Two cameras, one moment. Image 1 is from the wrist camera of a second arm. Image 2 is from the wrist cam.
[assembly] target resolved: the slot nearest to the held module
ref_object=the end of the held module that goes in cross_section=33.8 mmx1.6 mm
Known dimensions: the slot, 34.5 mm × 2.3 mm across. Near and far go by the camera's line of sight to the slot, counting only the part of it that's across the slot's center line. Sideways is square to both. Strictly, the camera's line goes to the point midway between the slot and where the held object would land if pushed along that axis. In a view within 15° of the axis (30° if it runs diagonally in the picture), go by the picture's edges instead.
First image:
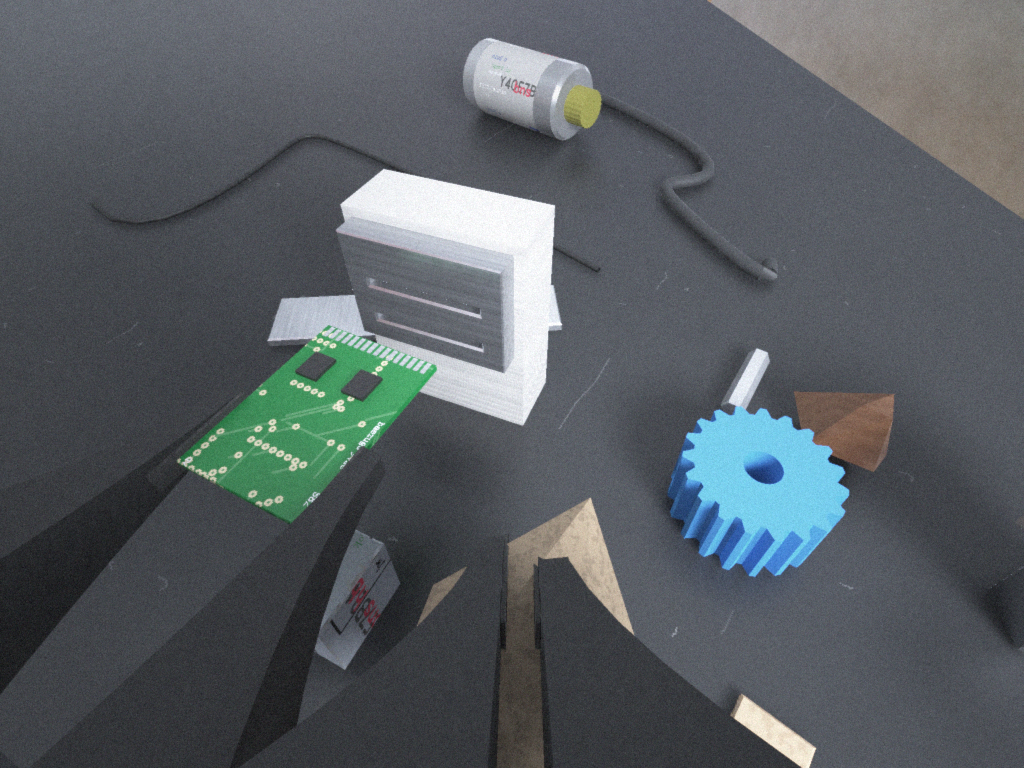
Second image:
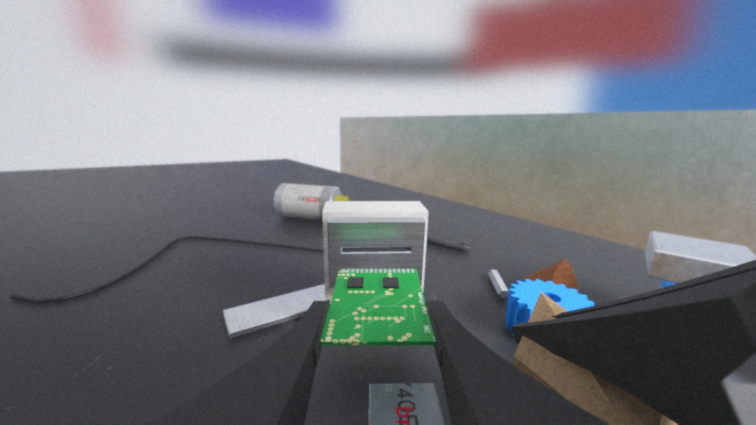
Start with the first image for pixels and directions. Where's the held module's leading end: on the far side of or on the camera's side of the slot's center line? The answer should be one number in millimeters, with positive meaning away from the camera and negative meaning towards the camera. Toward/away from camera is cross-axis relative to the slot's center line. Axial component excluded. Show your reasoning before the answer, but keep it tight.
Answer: The first image: leading end at [381, 346], slot at [422, 297]
The second image: leading end at [377, 270], slot at [376, 250]
Let g be the gap along the axis, d the offset away from the first image's camera, and s the offset to the right in the first image
s ≈ 0.1 mm
In the first image it looks 16.2 mm out along the axis: 0.77 g + 0.64 d = 16.2
In the second image it looks -1.2 mm across the axis (right is positive): -0.74 d + 0.67 s = -1.2
Solving: g = 19.6 mm, d = 1.7 mm
Answer: 1.7

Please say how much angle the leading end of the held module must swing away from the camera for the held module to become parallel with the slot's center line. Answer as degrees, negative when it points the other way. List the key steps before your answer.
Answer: Leading end at [381, 346]
30 mm back along its center line: [298, 430]
If it were straight, that would be at [307, 433]
The difference has a component of 2.8 px away from the camera
At about 1.8 px/mm, that's 2.8 / 1.8 = 1.6 mm
Its back end leans asin(1.6 / 30) = 3° that way, so its leading end points towards the camera
Answer: 3

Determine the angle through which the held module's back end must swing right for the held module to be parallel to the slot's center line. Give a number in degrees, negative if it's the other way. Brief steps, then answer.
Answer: Leading end at [381, 346]
30 mm back along its center line: [298, 430]
If it were straight, that would be at [307, 433]
The difference has a component of 8.8 px left
At about 4.68 px/mm, that's 8.8 / 4.68 = 1.9 mm
Its back end leans asin(1.9 / 30) = 4° that way, so its leading end points right
Answer: 4
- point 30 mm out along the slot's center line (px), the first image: [360, 370]
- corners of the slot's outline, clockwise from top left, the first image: [367, 279], [478, 309], [479, 316], [369, 285]
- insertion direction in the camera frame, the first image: [0.38, -0.68, 0.62]
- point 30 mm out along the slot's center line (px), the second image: [382, 278]
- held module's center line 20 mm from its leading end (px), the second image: [377, 293]
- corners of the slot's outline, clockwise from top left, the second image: [341, 248], [410, 247], [410, 251], [341, 252]
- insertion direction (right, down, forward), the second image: [-0.08, -0.27, 0.96]
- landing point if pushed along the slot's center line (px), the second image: [374, 252]
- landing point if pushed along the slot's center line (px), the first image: [419, 300]

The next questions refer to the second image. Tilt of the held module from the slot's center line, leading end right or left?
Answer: right

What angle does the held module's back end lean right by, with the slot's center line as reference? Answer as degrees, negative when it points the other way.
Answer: -5

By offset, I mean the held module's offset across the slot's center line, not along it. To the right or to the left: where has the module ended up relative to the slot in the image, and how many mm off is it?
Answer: To the left, 1.2 mm

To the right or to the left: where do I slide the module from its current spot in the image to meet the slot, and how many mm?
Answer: To the right, 1.2 mm
